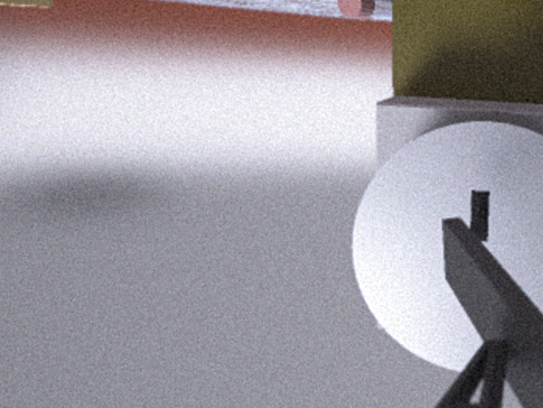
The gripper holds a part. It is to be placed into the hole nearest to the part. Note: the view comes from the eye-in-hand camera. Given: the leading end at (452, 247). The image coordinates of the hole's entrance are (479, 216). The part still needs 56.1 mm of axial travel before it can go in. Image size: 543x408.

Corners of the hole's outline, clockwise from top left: (471, 190), (489, 191), (487, 241), (469, 240)
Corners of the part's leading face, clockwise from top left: (441, 218), (460, 216), (462, 275), (444, 278)
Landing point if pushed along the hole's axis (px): (472, 201)
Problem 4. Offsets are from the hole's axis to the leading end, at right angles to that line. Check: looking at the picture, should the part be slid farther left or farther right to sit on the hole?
Farther right
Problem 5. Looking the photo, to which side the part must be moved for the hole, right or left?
Right
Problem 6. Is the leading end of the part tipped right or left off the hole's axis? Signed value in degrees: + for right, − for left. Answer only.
-20
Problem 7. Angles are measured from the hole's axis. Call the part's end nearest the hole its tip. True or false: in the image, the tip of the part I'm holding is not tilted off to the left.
False
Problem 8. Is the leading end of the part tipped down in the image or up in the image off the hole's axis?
Up
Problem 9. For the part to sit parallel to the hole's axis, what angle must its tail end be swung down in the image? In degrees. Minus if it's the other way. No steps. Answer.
-2
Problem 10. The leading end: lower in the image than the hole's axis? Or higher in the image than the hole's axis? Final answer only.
Higher
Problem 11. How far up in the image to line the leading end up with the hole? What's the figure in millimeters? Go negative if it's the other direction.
-5.3
